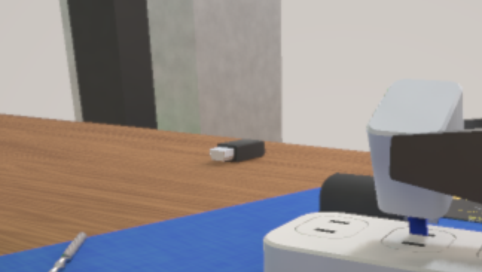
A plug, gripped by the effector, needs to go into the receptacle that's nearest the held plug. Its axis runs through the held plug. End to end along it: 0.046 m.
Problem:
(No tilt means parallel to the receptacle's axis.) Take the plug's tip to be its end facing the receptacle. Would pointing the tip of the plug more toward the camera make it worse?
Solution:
No

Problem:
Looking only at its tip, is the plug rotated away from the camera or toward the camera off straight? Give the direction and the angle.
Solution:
Away from the camera, 28°

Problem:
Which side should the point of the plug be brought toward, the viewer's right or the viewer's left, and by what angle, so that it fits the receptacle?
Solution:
The viewer's left, 7°

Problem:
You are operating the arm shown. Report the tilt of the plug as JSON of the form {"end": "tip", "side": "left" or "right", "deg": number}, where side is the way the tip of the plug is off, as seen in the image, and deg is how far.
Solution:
{"end": "tip", "side": "right", "deg": 7}

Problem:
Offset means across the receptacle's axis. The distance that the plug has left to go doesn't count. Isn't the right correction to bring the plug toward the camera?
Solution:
Yes

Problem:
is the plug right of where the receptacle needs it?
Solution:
yes
